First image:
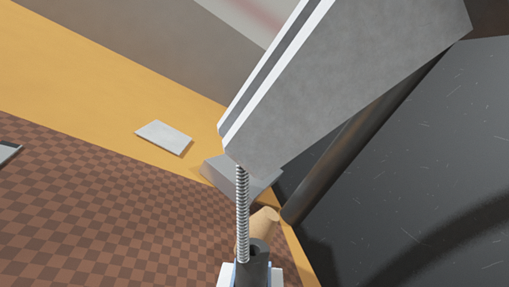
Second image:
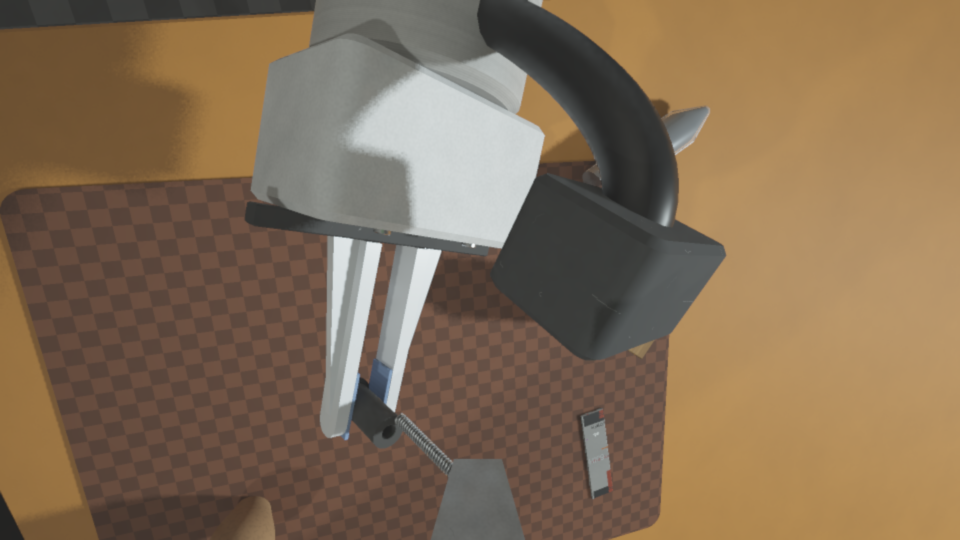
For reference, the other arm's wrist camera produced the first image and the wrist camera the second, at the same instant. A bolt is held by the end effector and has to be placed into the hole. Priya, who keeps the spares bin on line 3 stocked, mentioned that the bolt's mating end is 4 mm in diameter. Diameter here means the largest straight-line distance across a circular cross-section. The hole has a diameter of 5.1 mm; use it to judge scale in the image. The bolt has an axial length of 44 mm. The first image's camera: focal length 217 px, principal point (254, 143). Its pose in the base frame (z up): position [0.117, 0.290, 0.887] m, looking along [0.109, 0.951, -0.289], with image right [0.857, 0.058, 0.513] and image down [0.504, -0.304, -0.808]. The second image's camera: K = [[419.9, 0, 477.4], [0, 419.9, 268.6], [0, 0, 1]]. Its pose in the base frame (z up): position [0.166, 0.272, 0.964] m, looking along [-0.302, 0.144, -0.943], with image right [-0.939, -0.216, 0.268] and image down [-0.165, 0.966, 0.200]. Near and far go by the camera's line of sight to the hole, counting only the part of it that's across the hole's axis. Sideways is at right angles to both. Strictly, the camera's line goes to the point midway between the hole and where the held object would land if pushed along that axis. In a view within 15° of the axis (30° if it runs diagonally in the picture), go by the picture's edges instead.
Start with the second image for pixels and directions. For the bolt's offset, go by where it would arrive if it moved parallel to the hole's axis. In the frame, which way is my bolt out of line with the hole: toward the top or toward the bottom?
top

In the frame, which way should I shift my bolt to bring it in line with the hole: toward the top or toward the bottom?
bottom

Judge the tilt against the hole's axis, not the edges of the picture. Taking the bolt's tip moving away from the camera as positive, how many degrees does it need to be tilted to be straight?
6°

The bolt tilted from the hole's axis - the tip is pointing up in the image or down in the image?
up

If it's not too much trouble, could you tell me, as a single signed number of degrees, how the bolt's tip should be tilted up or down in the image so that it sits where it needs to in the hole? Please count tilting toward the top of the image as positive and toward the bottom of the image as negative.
-2°
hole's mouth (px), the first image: (252, 249)
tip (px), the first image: (243, 259)
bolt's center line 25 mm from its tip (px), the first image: (242, 185)
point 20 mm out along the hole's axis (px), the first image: (256, 198)
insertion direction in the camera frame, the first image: [-0.05, 0.95, 0.31]
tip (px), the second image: (399, 418)
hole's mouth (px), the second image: (389, 432)
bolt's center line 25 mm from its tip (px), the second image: (447, 466)
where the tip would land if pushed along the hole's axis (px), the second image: (398, 417)
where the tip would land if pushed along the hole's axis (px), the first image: (243, 259)

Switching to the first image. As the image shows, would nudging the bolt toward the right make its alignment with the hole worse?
No

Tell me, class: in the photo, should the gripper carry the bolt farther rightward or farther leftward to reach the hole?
It should carry it farther rightward.
